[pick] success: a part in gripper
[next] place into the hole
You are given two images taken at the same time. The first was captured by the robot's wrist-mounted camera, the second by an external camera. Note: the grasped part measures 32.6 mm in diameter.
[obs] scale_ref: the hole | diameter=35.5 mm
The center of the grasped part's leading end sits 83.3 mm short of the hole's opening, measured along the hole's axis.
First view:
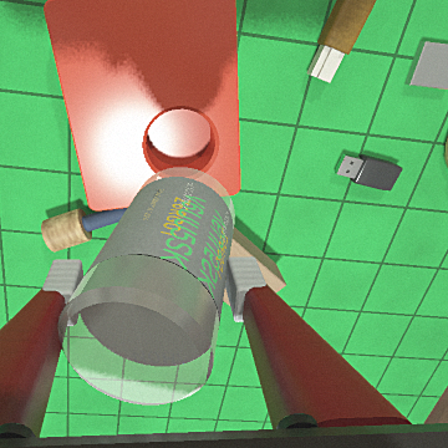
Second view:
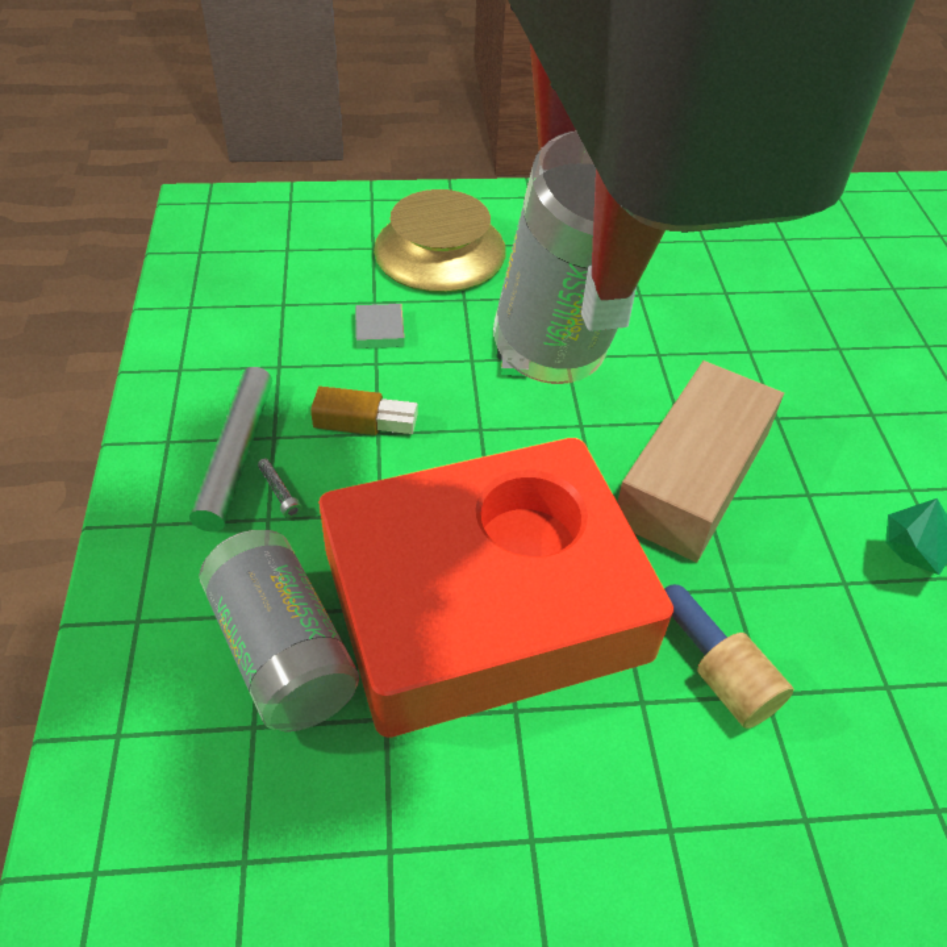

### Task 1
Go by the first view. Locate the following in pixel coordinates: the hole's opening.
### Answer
(180, 145)

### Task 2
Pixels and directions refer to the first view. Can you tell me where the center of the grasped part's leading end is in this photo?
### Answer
(185, 212)

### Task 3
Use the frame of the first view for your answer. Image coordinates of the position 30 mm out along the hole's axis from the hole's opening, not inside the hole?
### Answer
(185, 165)

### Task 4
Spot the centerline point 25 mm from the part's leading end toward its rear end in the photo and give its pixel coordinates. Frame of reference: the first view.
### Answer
(169, 254)

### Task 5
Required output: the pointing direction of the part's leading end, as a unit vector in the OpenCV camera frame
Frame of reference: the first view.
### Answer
[0.20, -0.51, 0.84]

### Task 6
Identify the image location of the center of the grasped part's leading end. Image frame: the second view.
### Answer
(549, 339)

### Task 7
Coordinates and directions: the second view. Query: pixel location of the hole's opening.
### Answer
(531, 512)

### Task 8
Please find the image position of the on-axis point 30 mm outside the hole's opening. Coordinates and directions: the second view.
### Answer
(539, 454)

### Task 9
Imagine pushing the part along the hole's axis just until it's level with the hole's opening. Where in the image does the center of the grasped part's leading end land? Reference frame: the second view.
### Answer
(526, 521)

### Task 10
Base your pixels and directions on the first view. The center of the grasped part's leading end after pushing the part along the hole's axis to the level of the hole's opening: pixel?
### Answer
(173, 140)

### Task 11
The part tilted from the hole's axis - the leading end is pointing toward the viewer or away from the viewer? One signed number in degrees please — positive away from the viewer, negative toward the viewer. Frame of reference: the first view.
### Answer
0

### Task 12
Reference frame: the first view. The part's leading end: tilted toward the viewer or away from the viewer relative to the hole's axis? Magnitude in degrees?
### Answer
0°

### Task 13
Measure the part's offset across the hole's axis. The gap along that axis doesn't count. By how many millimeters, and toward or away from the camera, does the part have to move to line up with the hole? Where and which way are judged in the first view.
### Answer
3.4 mm away from the camera.

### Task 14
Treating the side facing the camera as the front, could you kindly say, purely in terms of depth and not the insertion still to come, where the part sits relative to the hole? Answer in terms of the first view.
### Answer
In front of it

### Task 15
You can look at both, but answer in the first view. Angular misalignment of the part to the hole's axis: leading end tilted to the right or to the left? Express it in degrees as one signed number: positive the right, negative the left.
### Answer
+14

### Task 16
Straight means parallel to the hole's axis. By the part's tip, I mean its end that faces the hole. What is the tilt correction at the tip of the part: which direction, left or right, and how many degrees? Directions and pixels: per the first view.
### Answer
Left, 14°

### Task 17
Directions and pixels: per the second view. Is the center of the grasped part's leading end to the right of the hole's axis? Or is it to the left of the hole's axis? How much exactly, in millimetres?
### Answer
1.3 mm left

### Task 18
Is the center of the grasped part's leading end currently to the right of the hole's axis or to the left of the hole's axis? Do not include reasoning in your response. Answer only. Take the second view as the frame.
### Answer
left

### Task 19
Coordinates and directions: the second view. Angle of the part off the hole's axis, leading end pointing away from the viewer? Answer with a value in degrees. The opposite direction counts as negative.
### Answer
+12

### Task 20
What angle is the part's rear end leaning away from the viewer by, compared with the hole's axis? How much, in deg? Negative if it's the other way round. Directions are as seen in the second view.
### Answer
-12
